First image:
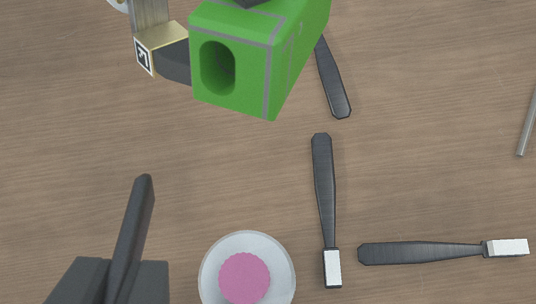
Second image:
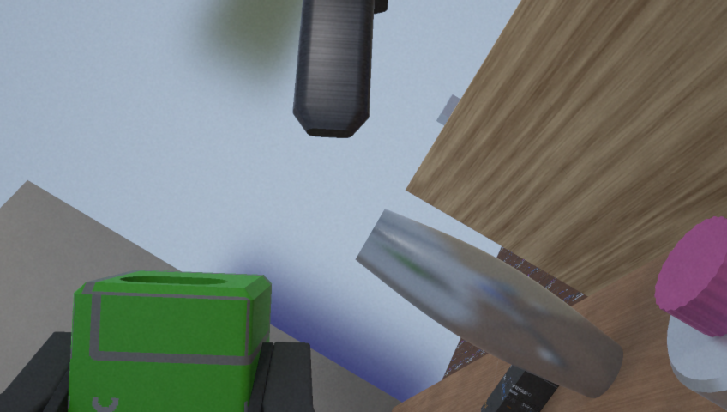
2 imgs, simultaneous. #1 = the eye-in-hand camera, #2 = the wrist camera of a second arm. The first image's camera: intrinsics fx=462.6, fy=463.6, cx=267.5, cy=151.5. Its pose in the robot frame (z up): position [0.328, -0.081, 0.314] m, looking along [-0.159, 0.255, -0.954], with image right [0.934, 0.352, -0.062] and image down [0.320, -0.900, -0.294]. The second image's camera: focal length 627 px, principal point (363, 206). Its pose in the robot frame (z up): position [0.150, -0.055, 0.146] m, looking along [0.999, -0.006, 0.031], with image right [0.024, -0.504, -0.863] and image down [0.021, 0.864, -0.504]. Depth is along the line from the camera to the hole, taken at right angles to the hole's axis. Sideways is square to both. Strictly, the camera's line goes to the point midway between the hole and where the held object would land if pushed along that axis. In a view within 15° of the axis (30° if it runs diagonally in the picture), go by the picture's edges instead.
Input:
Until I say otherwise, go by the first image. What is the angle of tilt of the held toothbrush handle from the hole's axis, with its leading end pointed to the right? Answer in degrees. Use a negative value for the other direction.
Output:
-17
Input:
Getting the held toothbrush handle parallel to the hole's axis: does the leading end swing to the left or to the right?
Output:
Right
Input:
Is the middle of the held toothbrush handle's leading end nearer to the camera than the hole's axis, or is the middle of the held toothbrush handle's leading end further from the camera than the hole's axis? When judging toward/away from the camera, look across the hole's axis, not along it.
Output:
Further
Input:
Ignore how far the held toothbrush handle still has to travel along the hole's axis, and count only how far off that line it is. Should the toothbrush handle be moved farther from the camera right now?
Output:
No
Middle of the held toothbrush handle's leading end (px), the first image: (147, 181)
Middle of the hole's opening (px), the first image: (217, 69)
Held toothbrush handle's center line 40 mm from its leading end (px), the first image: (119, 289)
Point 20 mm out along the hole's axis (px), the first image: (190, 104)
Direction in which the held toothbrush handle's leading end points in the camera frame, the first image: [0.02, -0.72, 0.69]
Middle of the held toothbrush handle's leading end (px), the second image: (329, 133)
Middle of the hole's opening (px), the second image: (174, 280)
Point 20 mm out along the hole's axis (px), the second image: (179, 183)
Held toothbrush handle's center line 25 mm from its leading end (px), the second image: (337, 21)
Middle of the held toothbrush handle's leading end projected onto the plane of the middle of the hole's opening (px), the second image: (322, 293)
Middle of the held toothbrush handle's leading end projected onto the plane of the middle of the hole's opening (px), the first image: (187, 127)
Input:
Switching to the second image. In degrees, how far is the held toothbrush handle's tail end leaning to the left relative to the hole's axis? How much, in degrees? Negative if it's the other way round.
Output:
-3
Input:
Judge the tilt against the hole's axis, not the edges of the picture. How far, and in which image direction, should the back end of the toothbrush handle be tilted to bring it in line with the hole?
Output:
3° to the left
